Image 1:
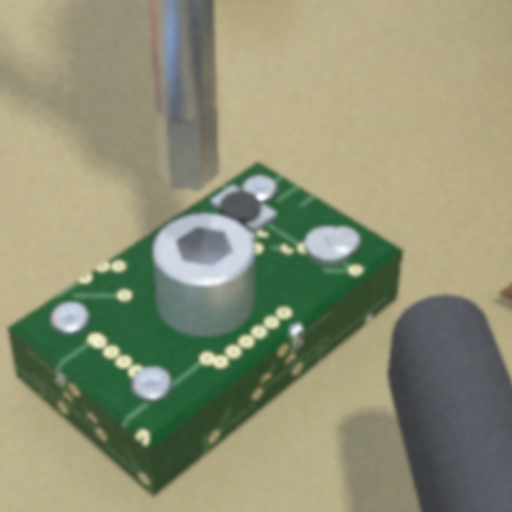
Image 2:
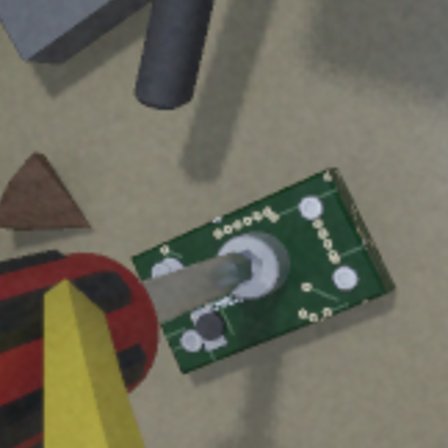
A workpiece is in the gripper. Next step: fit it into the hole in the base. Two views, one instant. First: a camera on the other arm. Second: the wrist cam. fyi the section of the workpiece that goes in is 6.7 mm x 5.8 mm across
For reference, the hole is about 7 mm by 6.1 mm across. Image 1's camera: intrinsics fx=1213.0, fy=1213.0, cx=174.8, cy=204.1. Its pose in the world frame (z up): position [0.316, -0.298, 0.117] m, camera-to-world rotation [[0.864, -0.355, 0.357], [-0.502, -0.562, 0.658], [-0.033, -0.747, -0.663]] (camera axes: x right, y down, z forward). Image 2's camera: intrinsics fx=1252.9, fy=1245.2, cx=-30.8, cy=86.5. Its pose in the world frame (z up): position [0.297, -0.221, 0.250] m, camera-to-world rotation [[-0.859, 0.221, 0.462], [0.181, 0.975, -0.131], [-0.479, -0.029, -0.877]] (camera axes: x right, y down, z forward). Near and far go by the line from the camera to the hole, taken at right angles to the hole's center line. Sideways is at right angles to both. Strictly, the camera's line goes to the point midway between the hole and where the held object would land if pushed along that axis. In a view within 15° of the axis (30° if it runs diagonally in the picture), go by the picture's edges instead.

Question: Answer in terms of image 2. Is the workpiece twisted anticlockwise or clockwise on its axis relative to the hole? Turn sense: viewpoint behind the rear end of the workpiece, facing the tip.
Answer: Anticlockwise
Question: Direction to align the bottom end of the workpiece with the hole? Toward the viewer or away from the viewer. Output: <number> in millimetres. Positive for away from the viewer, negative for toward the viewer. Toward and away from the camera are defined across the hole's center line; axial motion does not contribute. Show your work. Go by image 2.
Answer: Image 2: tip at [236, 269], hole at [245, 267]
Image 1: tip at [188, 174], hole at [204, 246]
Let g be the gap along the axis, d the offset away from image 2's camera, and s the offset downward in image 2
s ≈ -0.1 mm
In image 2 it looks 1.7 mm out along the axis: 0.3 g + 0.95 d = 1.7
In image 1 it looks 7.8 mm out along the axis: 0.72 g + 0.44 d + 0.53 s = 7.8
Solving: g = 12.2 mm, d = -2.1 mm
Answer: 2.1
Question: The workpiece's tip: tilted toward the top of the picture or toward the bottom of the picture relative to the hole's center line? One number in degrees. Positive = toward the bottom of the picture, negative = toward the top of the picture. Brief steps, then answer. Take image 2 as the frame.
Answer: Tip at [236, 269]
50 mm back along its center line: [137, 308]
If it were straight, that would be at [133, 304]
The difference has a component of 4.6 px toward the bottom of the picture
At about 7.15 px/mm, that's 4.6 / 7.15 = 0.6 mm
Its rear end leans asin(0.6 / 50) = 1° that way, so its tip points toward the top of the picture
Answer: -1
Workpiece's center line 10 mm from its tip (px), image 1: [185, 100]
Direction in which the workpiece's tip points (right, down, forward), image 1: [0.04, 0.75, 0.66]
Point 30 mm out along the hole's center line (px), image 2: [194, 285]
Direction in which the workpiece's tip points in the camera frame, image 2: [0.47, 0.02, 0.88]
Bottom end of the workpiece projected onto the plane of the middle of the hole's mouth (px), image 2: [255, 263]
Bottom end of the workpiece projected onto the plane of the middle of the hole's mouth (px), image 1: [191, 254]
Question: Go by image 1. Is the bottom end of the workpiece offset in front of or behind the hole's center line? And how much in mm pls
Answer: 1.4 mm in front
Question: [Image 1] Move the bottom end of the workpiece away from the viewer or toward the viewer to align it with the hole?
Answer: Away
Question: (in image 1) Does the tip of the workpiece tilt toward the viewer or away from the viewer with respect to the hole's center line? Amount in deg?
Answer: 0°
